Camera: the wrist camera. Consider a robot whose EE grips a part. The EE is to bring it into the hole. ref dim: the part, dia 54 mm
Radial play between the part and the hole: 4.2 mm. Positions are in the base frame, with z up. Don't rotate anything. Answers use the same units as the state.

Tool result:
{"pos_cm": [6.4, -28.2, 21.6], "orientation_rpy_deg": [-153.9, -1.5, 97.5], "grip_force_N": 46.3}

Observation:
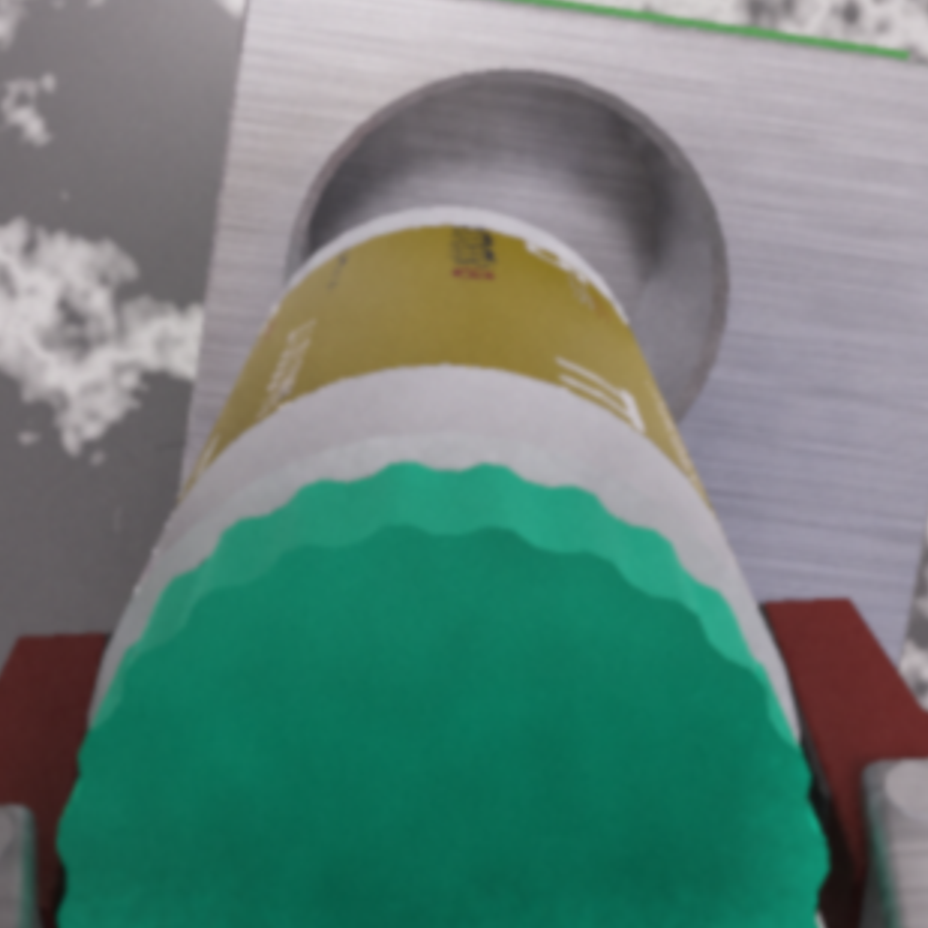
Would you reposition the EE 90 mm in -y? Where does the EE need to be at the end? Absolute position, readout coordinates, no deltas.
[6.4, -37.2, 21.6]
